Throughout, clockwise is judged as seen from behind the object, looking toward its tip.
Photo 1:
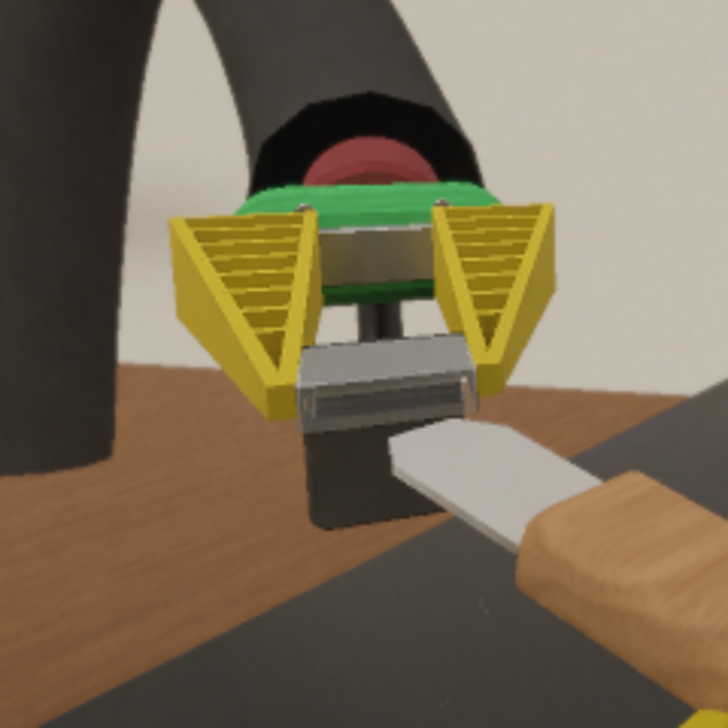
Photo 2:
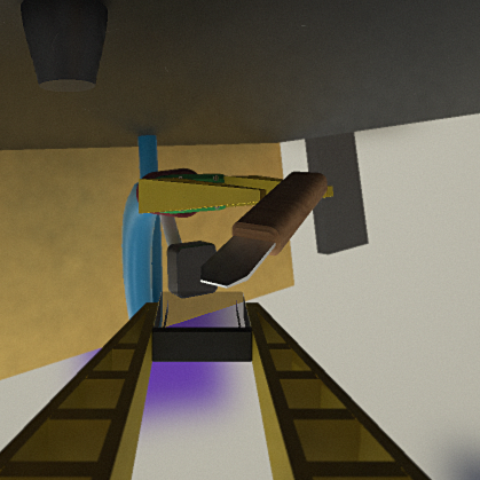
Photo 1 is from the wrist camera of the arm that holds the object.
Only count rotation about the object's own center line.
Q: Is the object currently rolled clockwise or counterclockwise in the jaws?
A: clockwise

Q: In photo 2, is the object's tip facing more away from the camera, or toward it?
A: toward

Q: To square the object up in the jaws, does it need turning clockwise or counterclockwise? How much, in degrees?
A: counterclockwise, 23°
